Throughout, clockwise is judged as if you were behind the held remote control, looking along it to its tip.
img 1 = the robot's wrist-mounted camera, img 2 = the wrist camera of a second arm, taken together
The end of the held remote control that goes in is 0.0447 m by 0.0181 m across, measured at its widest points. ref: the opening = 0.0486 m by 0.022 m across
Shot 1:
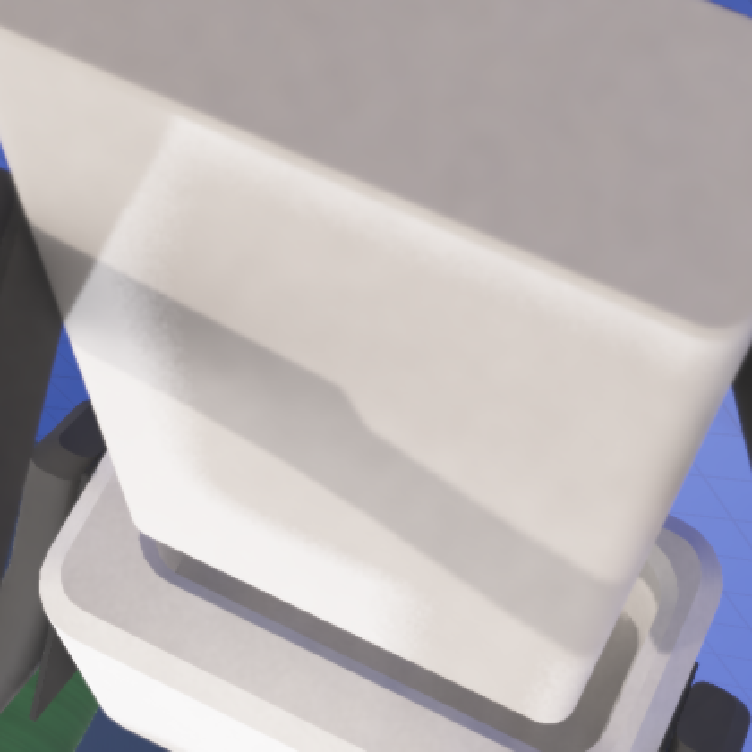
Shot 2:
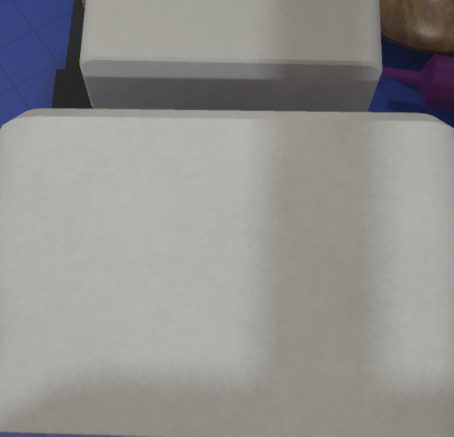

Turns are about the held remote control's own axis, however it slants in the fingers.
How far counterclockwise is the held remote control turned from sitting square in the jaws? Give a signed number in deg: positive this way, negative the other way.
-25
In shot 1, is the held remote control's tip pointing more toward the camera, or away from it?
away
